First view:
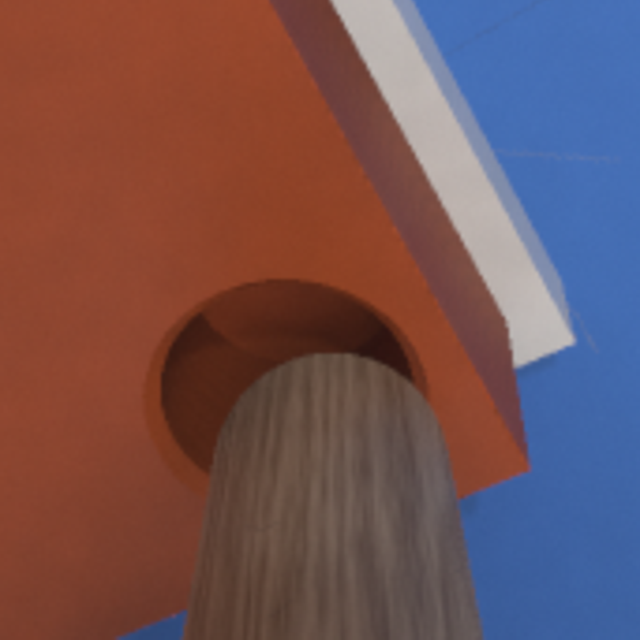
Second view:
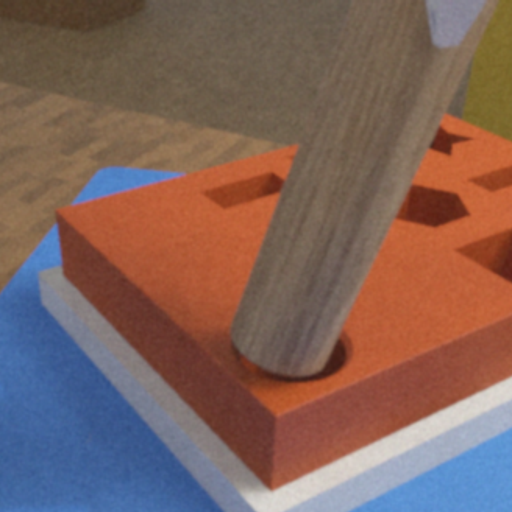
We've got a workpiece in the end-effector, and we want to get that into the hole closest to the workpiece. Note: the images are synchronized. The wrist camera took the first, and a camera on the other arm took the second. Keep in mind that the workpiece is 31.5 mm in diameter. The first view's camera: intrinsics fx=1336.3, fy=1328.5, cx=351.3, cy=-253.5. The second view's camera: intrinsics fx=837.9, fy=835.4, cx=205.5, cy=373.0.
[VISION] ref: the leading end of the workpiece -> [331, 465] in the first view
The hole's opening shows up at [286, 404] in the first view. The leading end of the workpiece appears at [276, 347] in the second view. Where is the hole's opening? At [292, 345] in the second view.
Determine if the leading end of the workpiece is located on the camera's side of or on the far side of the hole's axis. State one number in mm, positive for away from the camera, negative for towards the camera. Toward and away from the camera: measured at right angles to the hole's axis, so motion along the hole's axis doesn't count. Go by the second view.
-7
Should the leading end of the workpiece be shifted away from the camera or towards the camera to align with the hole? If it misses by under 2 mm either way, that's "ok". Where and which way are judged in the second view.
Away
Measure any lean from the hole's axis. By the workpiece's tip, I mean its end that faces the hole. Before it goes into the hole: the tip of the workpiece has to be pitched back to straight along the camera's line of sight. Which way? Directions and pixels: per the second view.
Away from the lens
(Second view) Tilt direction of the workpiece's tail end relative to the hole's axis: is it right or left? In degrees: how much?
Right, 16.3°
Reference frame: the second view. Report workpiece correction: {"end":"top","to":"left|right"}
{"end":"top","to":"left"}
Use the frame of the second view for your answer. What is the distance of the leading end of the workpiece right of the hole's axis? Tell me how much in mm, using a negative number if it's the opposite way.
-5
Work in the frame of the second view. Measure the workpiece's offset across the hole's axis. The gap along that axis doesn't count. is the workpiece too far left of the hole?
yes
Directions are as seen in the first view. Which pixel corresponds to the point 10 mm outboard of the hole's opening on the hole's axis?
[282, 459]
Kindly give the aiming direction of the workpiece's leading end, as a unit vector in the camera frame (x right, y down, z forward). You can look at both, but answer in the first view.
[-0.02, 0.05, 1.00]
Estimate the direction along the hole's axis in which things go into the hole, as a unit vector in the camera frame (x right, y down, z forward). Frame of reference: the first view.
[0.01, -0.24, 0.97]
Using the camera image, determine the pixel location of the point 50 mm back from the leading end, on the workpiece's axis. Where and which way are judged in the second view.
[336, 206]
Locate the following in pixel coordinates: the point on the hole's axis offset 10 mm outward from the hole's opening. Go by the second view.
[294, 319]
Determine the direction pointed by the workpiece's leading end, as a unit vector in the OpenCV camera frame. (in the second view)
[-0.28, 0.76, 0.59]
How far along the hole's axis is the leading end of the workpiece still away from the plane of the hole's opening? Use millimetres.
4 mm
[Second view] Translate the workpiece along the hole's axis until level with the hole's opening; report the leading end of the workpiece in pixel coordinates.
[275, 357]
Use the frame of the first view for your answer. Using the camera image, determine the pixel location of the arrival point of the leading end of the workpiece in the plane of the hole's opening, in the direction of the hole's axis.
[332, 443]
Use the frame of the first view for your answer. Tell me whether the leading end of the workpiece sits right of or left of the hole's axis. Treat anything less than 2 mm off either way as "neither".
Right
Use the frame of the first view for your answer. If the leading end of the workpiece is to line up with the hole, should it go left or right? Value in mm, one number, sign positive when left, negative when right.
7
